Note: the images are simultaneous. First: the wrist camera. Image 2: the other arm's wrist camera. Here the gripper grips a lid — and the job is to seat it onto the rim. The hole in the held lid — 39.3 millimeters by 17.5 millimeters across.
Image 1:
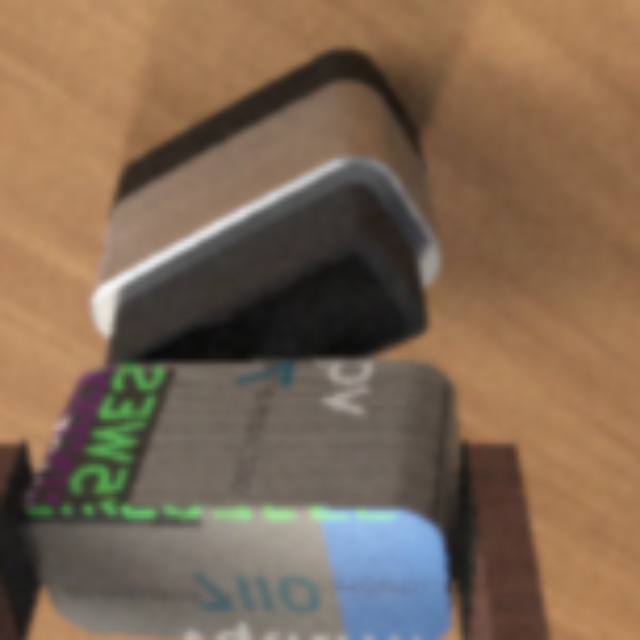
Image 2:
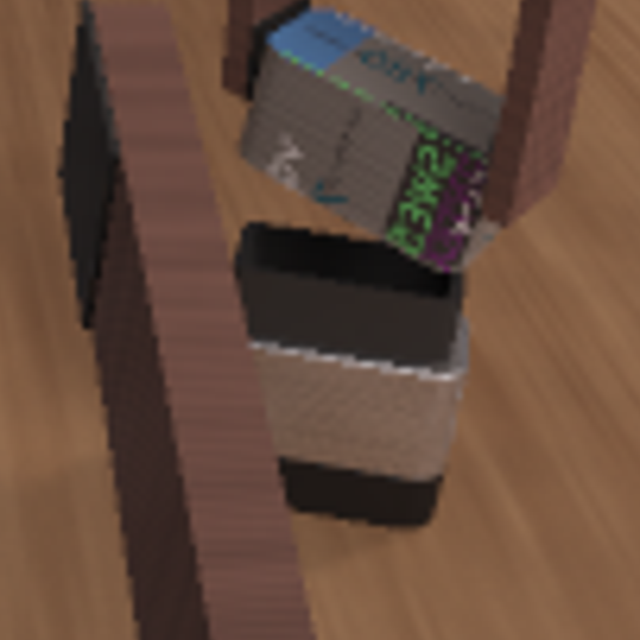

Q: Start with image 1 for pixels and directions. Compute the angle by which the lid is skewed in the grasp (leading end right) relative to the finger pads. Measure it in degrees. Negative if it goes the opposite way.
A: 7
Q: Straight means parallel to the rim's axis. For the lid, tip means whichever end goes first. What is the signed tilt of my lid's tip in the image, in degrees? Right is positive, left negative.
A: 10°
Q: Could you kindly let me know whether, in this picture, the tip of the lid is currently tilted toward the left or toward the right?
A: The tip is tilted toward the right.
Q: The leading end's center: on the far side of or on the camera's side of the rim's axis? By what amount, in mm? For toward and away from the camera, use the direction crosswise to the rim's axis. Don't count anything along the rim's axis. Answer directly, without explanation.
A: Far side, 2.1 mm
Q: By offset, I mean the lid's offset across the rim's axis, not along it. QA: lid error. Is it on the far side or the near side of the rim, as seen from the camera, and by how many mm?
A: Far side, 2.1 mm
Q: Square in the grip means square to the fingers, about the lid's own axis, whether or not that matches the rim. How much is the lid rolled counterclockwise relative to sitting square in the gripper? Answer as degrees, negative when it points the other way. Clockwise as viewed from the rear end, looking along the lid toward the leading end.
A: 7
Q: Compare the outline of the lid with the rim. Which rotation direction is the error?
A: Clockwise
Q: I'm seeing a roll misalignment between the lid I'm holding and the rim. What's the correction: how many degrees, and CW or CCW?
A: 22° CCW
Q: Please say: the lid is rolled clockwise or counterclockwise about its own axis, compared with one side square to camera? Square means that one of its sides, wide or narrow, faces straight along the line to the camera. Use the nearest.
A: Counterclockwise
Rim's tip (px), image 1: [262, 350]
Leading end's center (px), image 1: [268, 433]
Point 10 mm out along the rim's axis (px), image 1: [262, 407]
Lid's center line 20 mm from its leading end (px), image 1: [232, 572]
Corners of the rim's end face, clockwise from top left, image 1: [94, 372], [369, 230], [436, 328], [173, 452]
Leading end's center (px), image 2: [367, 190]
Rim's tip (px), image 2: [351, 260]
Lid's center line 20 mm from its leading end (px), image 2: [403, 86]
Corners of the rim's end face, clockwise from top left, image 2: [245, 219], [467, 254], [464, 304], [231, 266]
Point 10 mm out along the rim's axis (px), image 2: [360, 207]
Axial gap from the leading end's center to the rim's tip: 12.1 mm
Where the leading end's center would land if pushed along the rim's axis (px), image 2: [356, 254]
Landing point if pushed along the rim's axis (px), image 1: [268, 363]
